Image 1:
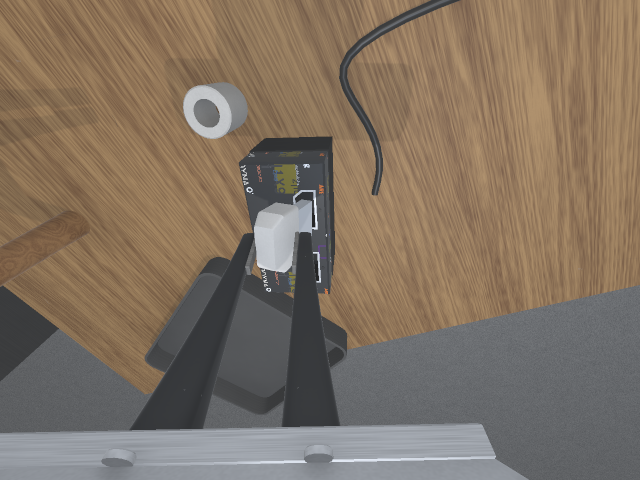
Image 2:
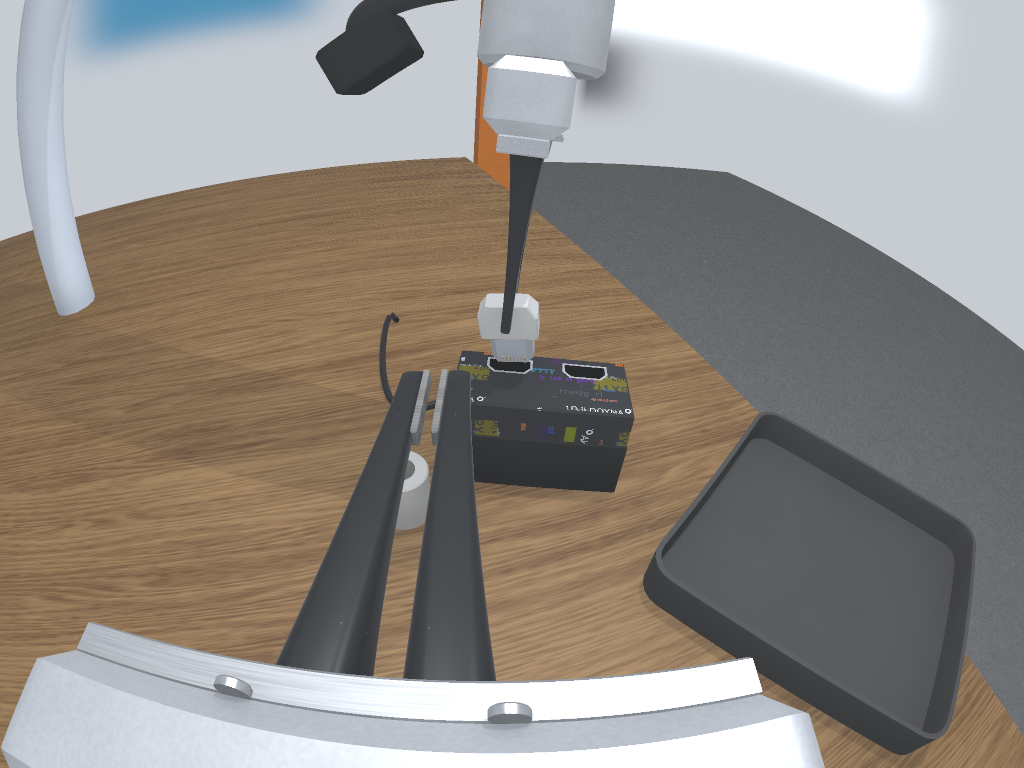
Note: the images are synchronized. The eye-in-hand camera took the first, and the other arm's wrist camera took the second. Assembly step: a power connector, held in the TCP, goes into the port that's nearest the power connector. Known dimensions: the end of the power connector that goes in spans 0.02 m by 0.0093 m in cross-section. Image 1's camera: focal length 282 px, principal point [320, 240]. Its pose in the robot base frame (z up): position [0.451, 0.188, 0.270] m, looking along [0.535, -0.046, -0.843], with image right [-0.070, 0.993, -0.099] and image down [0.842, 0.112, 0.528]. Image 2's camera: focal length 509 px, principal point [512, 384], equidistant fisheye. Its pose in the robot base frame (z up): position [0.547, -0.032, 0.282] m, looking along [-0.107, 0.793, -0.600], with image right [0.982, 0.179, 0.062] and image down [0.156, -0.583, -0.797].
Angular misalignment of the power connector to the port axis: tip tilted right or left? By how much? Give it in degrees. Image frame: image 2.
7° right
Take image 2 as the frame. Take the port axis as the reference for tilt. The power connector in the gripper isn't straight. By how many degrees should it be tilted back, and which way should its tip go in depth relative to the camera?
16°, tip toward the camera
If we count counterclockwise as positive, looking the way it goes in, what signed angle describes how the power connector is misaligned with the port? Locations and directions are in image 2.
-2°
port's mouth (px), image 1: [305, 210]
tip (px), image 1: [303, 218]
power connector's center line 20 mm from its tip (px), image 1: [284, 233]
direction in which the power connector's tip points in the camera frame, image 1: [0.37, -0.40, 0.84]
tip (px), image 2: [513, 354]
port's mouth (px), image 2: [509, 365]
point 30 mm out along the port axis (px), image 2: [513, 312]
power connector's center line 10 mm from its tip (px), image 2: [511, 341]
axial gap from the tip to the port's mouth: 6.5 mm
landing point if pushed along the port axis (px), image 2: [512, 365]
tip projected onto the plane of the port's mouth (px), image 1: [305, 212]
